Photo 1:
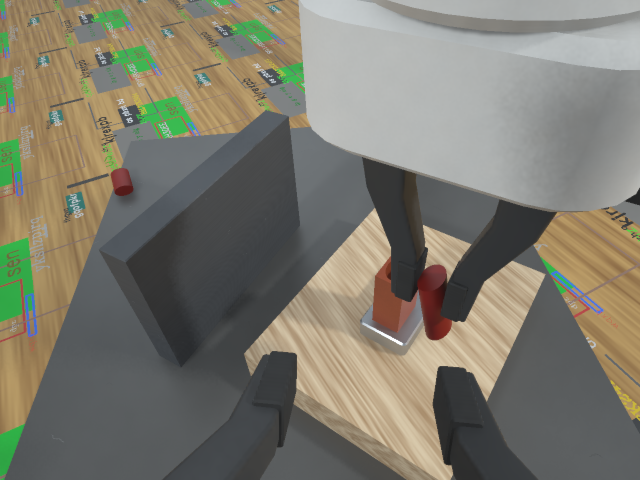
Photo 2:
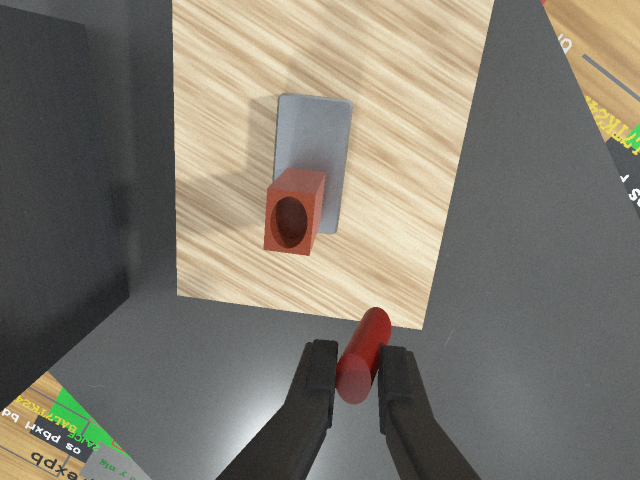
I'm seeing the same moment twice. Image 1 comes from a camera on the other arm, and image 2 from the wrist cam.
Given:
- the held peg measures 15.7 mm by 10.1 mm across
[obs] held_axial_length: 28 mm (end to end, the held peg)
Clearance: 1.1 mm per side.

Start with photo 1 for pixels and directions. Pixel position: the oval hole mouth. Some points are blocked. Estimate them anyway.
(399, 268)
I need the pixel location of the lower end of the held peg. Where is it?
(438, 326)
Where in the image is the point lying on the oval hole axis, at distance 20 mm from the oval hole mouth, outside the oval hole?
(402, 240)
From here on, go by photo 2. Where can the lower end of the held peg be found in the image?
(375, 328)
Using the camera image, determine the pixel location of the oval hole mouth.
(288, 223)
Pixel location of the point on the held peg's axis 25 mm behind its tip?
(355, 372)
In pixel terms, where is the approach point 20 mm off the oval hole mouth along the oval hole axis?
(277, 244)
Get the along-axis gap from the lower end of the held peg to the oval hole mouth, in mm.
10.7 mm
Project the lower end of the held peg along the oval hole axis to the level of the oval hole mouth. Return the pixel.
(374, 312)
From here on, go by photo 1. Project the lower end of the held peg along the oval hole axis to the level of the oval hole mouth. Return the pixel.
(435, 340)
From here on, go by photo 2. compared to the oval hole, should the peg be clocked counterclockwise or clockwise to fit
clockwise
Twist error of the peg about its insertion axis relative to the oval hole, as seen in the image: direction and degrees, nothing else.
counterclockwise 4°
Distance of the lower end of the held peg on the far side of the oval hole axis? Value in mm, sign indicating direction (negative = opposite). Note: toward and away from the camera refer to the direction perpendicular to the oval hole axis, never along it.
27.2
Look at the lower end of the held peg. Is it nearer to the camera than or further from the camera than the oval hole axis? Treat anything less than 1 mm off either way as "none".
further
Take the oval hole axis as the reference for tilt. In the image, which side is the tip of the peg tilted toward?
Right
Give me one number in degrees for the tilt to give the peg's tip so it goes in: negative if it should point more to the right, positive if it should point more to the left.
+15°
